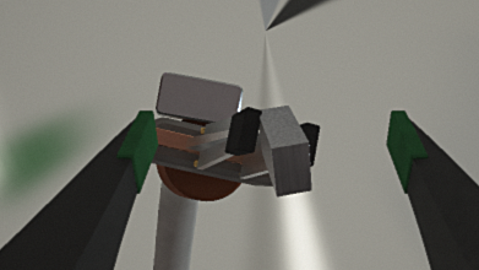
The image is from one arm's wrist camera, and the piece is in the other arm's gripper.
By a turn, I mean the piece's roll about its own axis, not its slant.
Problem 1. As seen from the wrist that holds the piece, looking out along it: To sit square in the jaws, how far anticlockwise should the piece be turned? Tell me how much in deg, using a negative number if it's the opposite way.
+25
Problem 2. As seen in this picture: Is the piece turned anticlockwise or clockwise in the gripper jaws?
Anticlockwise
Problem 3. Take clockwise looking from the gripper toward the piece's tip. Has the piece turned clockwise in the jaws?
Yes
